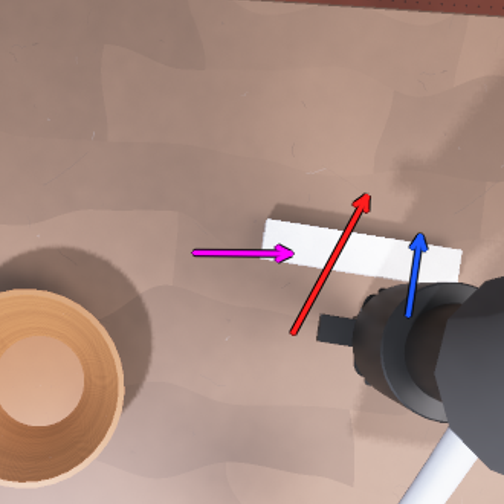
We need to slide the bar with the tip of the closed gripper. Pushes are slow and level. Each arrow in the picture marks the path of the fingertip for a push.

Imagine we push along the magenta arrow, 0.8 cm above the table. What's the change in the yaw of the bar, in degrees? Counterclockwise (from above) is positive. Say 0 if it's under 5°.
0
